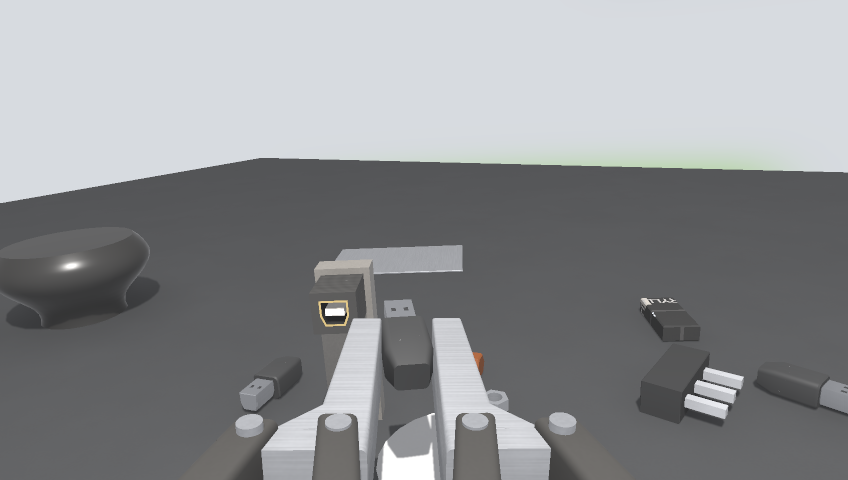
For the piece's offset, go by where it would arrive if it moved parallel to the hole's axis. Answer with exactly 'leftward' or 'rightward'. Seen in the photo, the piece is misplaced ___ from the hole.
rightward
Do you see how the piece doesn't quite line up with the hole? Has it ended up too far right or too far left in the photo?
It's ended up too far right.
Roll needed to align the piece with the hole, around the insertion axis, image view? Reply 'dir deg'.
ccw 3.9
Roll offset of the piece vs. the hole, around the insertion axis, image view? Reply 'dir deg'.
cw 3.9
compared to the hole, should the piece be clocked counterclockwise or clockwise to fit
counterclockwise
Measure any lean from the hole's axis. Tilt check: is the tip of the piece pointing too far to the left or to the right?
left
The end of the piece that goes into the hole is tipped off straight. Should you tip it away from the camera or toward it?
away
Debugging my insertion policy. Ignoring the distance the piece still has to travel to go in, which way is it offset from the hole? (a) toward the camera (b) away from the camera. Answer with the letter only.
a
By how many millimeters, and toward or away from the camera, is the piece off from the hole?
14.9 mm toward the camera.
